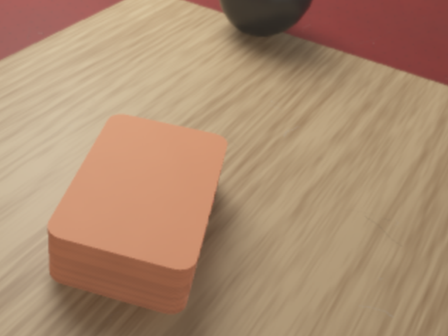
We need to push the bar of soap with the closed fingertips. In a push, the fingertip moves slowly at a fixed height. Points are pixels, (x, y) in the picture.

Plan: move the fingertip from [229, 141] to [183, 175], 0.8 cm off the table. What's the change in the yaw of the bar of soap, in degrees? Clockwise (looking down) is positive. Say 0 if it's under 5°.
0

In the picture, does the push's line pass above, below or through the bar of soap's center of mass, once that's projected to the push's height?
Through it

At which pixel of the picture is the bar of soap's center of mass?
[143, 202]

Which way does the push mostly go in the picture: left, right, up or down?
left
